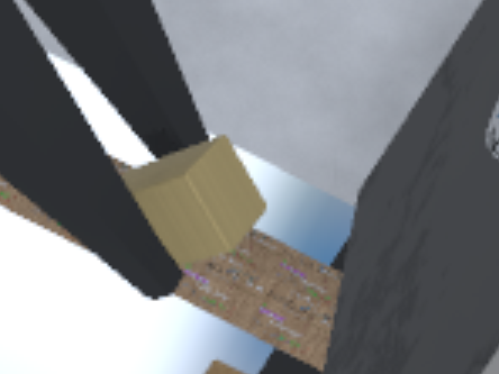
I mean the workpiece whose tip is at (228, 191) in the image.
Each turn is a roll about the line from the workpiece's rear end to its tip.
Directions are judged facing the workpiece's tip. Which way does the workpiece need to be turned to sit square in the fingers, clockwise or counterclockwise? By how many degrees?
8° counterclockwise
